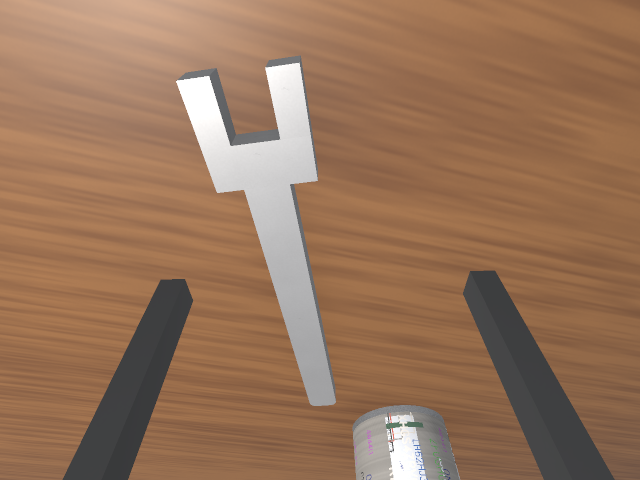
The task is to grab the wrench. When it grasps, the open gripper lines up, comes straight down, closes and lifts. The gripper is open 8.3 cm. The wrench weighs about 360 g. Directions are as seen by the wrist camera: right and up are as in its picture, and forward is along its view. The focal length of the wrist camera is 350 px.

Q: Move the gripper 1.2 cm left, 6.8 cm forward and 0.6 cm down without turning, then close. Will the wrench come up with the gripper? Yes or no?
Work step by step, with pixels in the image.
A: Open fingertips: (216, 279) and (383, 275)
Their height above the table: 0.4 cm
Way in: clear.
The fingers overlap it by 0.7 cm from their tips.
Width at the pads: 1.8 cm
Once gripped, the pads press on it about 5° from head-on.
Weight: about 360 g
Center of mass: (293, 280), 0.1 cm horizontally from the middle of where it's gripped
The pads can hold that.
Answer: Yes
